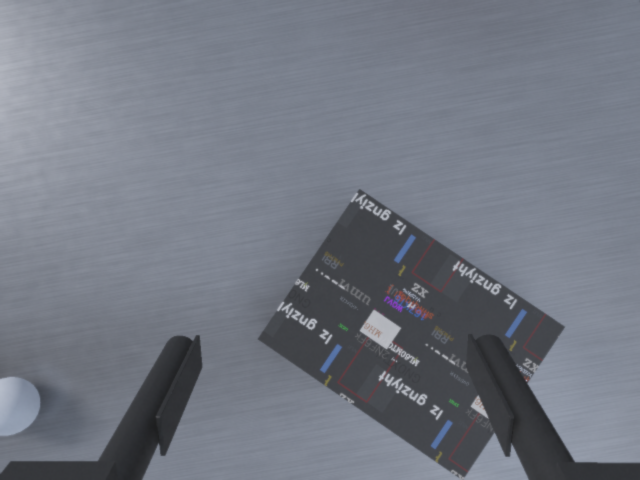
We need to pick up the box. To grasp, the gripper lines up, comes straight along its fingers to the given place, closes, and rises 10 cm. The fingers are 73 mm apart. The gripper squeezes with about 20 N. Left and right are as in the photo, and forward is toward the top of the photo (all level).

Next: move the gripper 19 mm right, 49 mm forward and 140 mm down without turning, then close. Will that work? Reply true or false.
false

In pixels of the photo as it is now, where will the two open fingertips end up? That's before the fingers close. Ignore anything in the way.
(299, 215) and (437, 214)
